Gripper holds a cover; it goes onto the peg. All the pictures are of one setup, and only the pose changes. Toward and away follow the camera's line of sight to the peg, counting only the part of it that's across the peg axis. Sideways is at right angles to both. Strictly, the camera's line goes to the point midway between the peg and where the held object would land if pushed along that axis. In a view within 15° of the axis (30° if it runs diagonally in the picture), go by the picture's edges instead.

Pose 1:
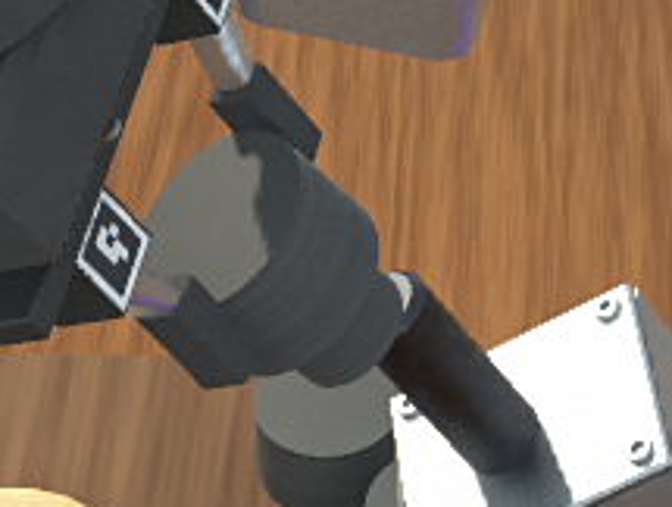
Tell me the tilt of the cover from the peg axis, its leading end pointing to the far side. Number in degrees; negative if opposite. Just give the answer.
0

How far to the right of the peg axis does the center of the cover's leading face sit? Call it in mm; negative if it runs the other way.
-8

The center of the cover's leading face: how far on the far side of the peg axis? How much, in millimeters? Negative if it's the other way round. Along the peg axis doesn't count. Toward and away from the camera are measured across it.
-12
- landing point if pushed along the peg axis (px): (377, 358)
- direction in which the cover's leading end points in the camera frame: [0.57, 0.56, 0.60]

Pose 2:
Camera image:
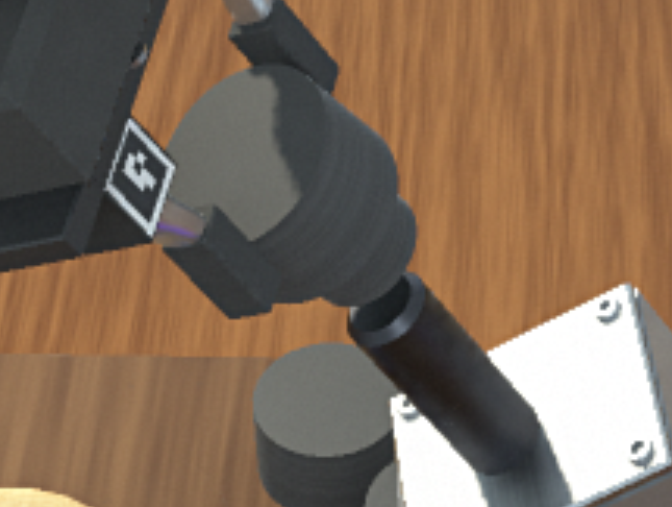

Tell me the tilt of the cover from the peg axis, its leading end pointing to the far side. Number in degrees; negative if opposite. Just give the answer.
7

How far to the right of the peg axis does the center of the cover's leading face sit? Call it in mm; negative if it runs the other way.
5

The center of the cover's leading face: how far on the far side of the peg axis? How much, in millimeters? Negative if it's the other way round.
3
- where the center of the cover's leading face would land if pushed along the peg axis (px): (390, 278)
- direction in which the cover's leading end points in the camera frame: [0.53, 0.49, 0.69]

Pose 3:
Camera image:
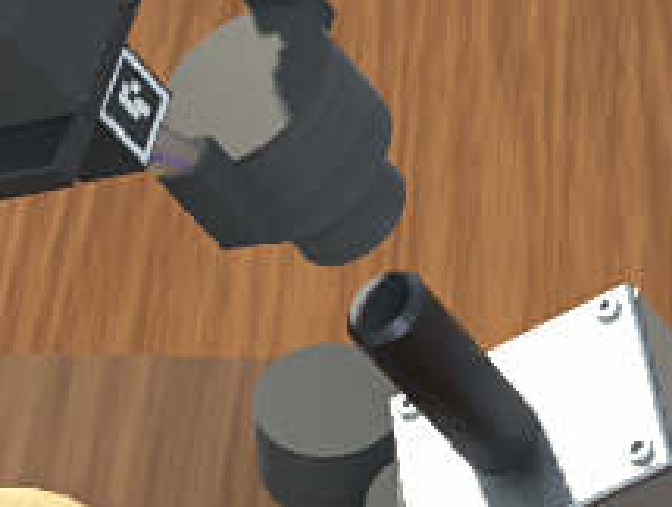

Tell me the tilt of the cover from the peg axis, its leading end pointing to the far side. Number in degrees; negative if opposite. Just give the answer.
0

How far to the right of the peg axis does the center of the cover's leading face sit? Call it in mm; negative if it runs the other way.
7

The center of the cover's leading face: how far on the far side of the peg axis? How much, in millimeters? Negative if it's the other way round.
7
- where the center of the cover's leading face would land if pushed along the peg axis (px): (391, 258)
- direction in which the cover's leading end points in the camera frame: [0.50, 0.64, 0.59]

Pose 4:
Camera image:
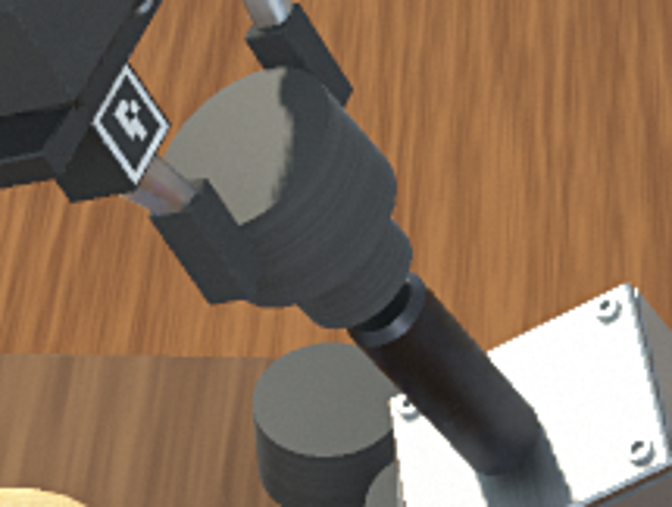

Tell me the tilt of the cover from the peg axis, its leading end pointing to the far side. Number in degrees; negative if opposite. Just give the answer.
0

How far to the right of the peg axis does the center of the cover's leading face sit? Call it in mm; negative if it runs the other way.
0

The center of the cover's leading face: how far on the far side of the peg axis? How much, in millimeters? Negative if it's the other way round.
0
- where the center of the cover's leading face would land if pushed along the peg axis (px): (381, 302)
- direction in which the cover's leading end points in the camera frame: [0.50, 0.64, 0.58]

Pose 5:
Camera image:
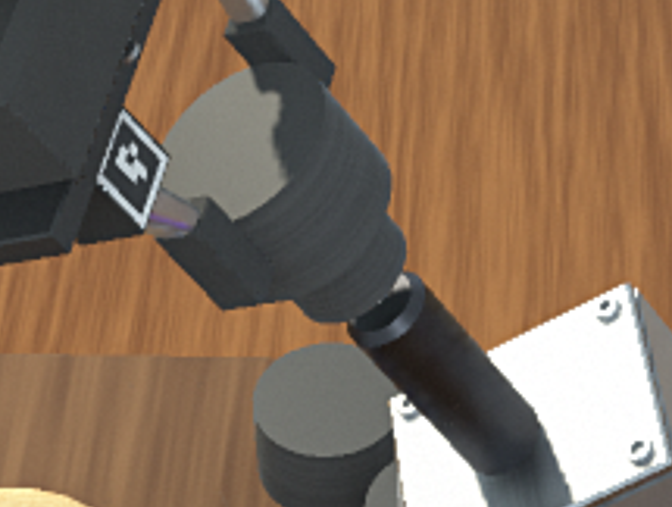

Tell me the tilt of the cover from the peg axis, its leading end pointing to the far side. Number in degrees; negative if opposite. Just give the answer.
0

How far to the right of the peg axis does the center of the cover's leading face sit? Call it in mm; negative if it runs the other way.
0

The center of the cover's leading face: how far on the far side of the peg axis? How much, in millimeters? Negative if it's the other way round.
0
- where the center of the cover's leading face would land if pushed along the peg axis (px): (380, 302)
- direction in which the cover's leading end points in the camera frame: [0.50, 0.64, 0.59]

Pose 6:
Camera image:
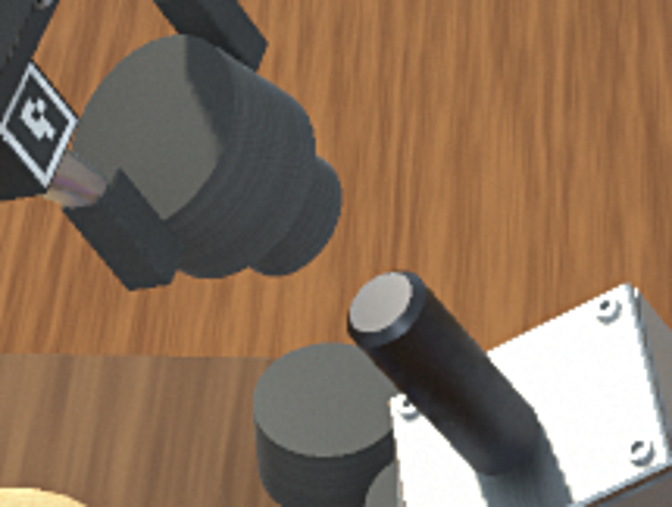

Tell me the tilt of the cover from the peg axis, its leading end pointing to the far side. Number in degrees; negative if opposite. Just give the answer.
8

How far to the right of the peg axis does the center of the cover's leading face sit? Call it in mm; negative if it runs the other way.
-2
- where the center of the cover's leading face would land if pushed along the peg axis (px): (372, 306)
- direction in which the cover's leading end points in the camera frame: [0.57, 0.43, 0.70]

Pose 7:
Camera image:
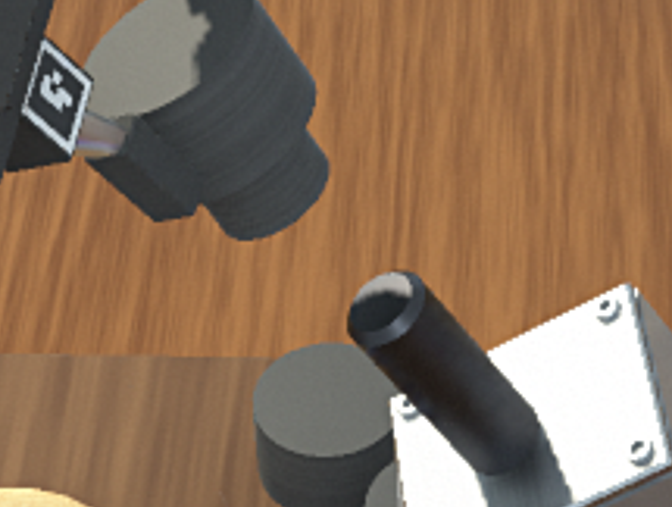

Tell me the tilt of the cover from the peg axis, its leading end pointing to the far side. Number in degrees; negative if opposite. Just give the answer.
-5

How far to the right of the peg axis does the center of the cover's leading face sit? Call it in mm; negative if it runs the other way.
-1

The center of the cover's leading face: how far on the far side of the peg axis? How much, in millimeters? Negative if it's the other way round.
16
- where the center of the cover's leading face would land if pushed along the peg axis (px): (340, 266)
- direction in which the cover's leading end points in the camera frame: [0.47, 0.72, 0.51]
